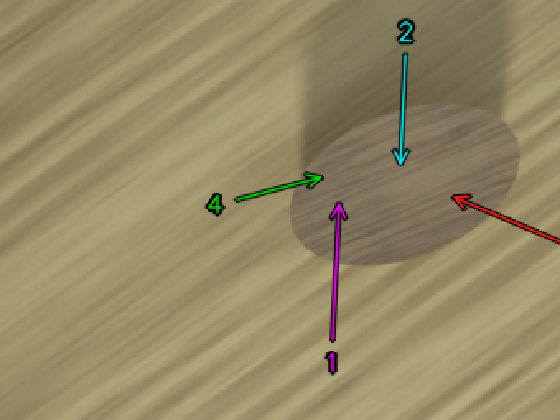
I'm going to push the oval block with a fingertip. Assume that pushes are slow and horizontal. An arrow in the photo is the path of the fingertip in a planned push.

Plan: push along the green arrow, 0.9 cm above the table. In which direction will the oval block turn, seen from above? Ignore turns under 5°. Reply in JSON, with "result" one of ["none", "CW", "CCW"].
{"result": "none"}
